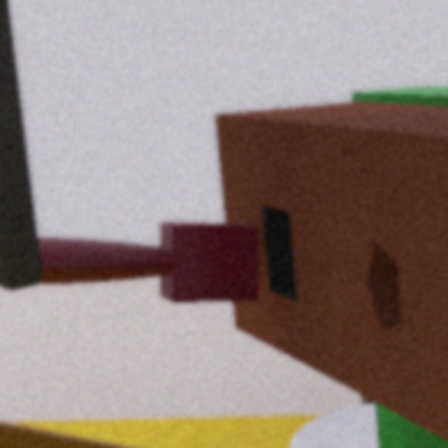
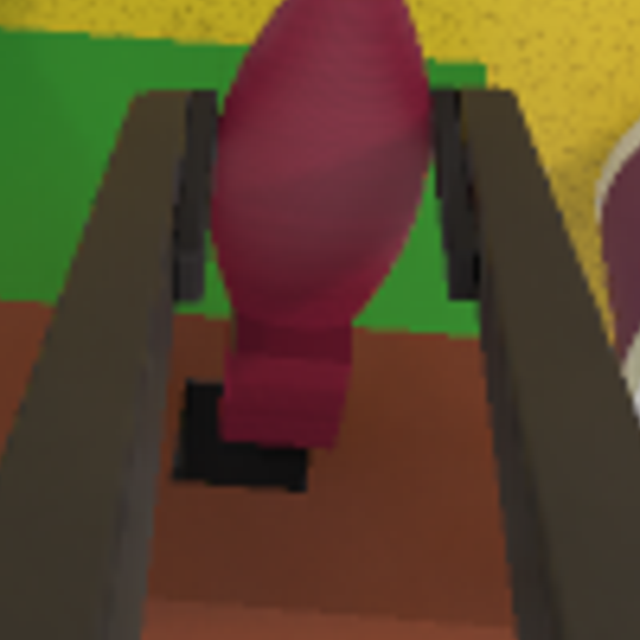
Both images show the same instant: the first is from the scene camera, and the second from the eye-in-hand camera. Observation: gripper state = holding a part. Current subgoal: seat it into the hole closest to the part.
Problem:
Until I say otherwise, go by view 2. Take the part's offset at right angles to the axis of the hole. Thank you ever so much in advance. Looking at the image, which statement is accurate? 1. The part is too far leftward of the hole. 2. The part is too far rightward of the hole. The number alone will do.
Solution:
2
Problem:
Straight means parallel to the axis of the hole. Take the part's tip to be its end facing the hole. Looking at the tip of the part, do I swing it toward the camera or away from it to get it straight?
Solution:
Toward
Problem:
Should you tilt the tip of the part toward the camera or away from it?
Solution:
toward
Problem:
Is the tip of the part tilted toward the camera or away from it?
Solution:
away
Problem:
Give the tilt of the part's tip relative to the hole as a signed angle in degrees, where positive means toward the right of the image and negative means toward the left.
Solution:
-4.5°
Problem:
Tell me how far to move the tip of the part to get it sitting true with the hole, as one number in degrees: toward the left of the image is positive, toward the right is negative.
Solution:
-4.5°
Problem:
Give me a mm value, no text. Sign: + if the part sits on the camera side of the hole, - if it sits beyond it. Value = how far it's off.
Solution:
-1.1
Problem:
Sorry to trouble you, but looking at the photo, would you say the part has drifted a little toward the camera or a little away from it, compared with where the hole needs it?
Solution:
away
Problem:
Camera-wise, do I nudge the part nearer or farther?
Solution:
nearer
